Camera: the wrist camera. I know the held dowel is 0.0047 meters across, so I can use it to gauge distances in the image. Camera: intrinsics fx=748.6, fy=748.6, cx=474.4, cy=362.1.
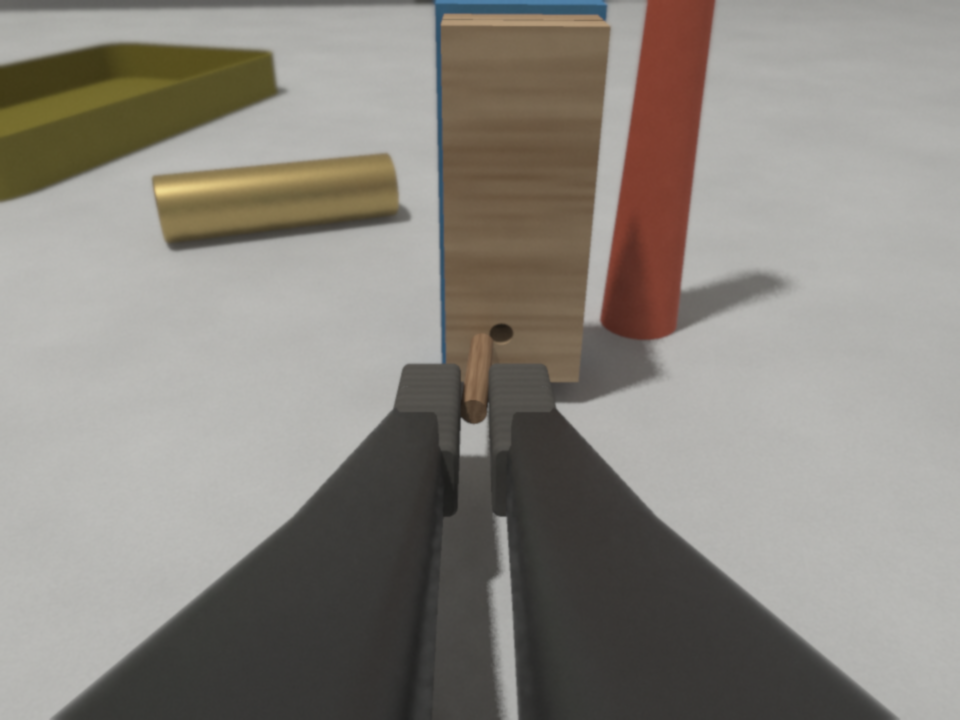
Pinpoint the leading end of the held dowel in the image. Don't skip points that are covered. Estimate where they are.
(482, 344)
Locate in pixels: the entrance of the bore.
(501, 333)
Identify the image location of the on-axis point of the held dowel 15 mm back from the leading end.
(477, 376)
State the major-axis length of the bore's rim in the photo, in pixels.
24
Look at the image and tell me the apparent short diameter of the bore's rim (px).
21
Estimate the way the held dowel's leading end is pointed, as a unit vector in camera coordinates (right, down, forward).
[0.06, -0.43, 0.90]
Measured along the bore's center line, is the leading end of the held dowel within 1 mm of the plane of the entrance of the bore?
Yes
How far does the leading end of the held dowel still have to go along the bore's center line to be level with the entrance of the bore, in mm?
0 mm
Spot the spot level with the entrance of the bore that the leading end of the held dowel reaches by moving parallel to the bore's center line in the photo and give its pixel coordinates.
(482, 343)
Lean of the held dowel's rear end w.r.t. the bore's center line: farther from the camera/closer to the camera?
Closer
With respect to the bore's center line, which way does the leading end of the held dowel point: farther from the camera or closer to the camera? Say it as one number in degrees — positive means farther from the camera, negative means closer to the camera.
6
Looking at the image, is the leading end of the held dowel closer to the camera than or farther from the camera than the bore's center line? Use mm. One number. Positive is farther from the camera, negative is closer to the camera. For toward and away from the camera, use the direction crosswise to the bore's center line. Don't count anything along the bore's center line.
2
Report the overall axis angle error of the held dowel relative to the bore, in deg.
7
